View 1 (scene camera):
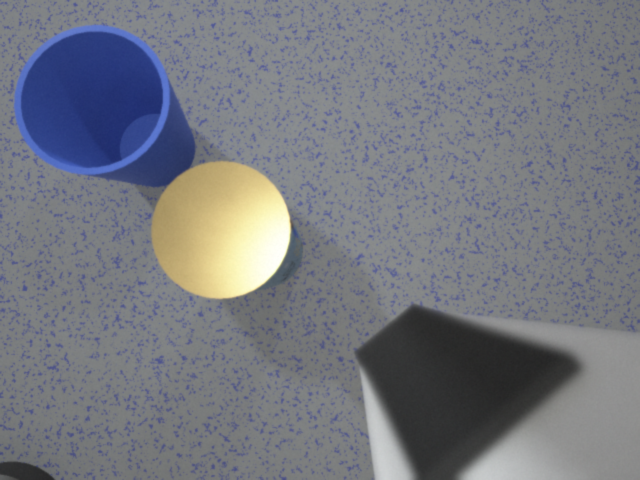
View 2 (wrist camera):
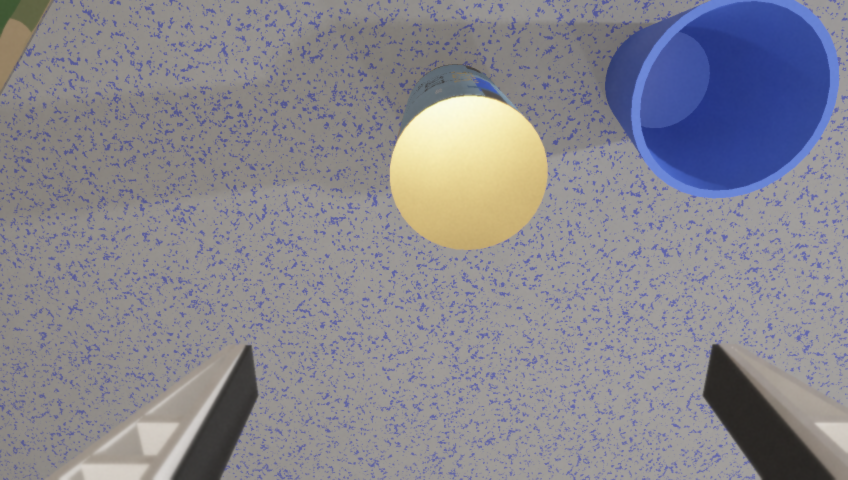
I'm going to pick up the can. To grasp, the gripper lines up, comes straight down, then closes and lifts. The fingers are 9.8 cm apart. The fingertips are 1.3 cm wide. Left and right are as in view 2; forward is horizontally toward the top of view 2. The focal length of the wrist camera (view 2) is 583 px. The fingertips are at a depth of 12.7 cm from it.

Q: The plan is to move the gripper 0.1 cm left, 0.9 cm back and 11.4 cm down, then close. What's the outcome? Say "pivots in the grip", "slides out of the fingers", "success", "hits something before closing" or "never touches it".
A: slides out of the fingers

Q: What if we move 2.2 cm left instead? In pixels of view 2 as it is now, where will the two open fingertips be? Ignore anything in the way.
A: [153, 369] and [602, 369]

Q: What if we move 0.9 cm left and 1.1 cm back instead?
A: [219, 410] and [656, 410]
